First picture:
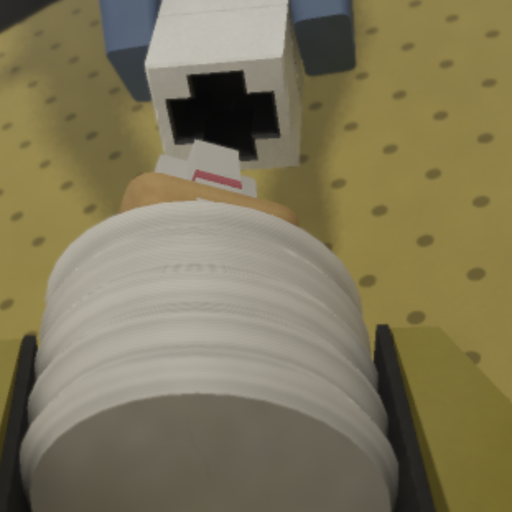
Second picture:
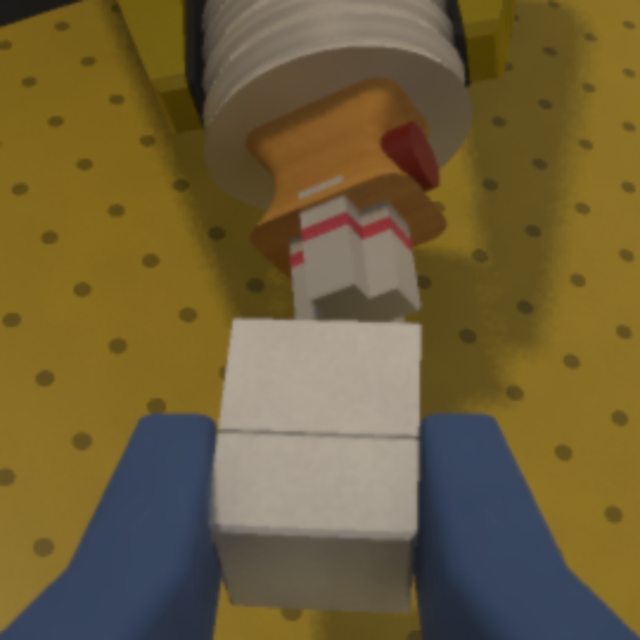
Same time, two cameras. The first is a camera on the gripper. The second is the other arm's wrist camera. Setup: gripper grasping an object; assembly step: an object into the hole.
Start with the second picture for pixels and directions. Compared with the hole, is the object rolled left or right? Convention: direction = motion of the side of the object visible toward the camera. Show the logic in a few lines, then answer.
Across its tip, its midline runs from [311, 334] to [407, 299]
Matched to the hole, that would run from [304, 322] to [413, 312]
So it's rolled about 27° left
=> left
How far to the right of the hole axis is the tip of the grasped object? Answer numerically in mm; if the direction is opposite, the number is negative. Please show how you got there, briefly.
Tip at [358, 317], hole at [329, 371]
Gap along the axis ≈ 10.0 mm
Pushed straight in, it lands at [354, 389]
Its miss has a component of 25.9 px right
Scale that way ≈ 9.15 px/mm
Offset = 25.9 / 9.15 = 2.8 mm
=> 2.8
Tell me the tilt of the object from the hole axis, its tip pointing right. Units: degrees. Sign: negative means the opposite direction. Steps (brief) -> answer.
Tip at [358, 317]
50 mm back along its center line: [323, 23]
If it were straight, that would be at [373, 42]
The difference has a component of 49.8 px left
At about 6.95 px/mm, that's 49.8 / 6.95 = 7.2 mm
Its back end leans asin(7.2 / 50) = 8° that way, so its tip points right
=> 8
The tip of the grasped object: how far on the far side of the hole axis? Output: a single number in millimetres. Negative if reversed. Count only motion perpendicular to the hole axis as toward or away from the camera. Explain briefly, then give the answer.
The second picture: tip at [358, 317], hole at [329, 371]
The first picture: tip at [201, 183], hole at [223, 118]
Let g be the gap along the axis, d the offset away from the second picture's camera, and s the offset to the right in the second picture
s ≈ 2.8 mm
In the second picture it looks 6.4 mm out along the axis: 0.83 g - 0.56 d + 0.01 s = 6.4
In the first picture it looks 9.1 mm out along the axis: 0.58 g + 0.77 d + 0.27 s = 9.1
Solving: g = 9.9 mm, d = 3.4 mm
=> 3.4
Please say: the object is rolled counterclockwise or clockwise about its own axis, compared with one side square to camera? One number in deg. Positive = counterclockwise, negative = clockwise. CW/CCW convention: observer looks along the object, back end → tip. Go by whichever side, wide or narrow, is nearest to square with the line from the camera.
-24
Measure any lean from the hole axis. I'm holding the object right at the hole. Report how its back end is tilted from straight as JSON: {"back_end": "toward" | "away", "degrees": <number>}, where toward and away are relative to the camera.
{"back_end": "toward", "degrees": 4}
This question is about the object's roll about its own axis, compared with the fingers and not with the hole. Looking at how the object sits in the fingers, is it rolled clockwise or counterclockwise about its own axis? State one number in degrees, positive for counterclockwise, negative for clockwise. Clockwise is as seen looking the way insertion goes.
-20
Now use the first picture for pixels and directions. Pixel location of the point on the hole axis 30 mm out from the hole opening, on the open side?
[199, 263]
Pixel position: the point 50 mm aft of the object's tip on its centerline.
[210, 466]
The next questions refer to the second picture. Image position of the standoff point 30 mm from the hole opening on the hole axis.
[344, 171]
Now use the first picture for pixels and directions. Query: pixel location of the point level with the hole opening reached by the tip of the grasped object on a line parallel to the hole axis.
[208, 140]
